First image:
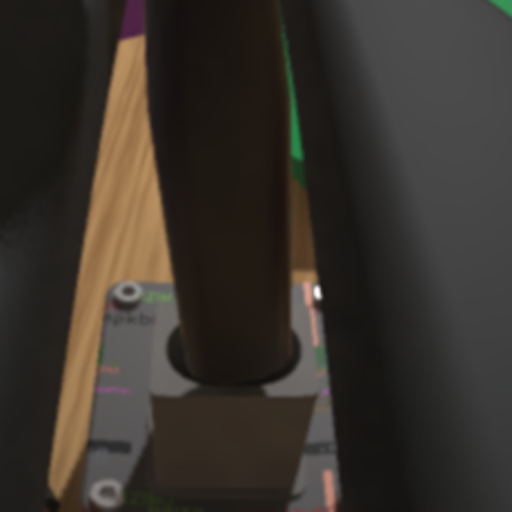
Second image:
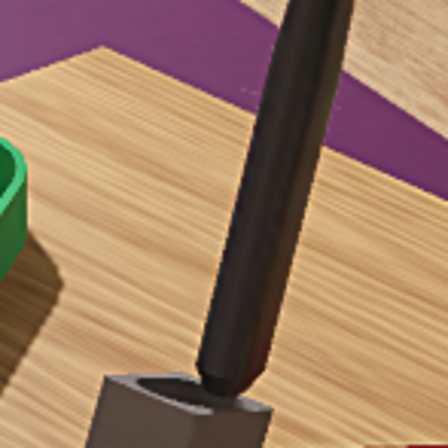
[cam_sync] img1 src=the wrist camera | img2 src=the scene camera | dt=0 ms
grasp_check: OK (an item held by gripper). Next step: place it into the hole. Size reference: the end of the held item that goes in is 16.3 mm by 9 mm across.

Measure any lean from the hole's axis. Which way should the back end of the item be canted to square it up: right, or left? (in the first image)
It should be canted right.
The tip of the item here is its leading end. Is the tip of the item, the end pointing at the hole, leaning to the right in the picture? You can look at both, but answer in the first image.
Yes
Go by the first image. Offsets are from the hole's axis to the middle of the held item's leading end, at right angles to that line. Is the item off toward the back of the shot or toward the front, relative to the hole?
Toward the front
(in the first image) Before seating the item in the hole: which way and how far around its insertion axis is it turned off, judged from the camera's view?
counterclockwise 9°
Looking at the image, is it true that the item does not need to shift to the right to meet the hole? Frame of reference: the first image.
Yes
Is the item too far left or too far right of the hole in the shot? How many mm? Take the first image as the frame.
Right, 1.2 mm
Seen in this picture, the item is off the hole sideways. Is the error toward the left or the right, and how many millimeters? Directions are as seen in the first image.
Toward the right, 1.2 mm
